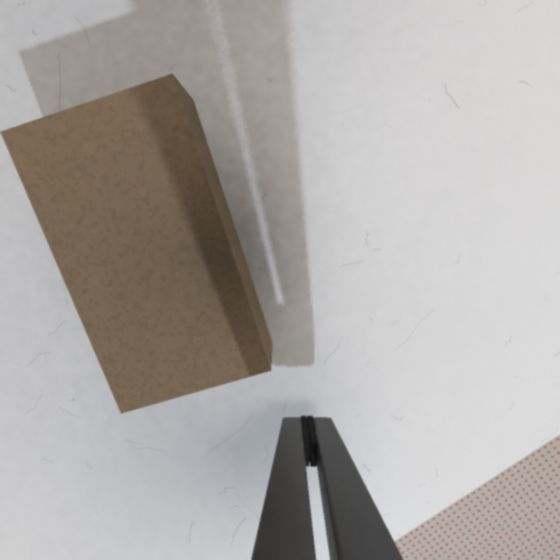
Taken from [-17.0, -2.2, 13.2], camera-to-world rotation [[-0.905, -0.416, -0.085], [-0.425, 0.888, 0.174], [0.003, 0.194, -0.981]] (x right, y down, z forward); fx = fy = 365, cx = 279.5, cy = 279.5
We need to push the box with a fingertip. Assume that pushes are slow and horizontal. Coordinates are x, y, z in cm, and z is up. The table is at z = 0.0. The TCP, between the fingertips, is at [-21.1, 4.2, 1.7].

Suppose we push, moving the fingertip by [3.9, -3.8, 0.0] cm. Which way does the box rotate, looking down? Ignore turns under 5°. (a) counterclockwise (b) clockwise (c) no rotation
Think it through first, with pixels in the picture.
The push goes from [306, 426] to [249, 284].
In the picture, it goes mostly up.
The center of mass is at [157, 253]. Projected to the push's height, it's at [153, 255].
The push's line passes right of the center of mass.
Pushing up, right of the center of mass, turns it counterclockwise.
Answer: a
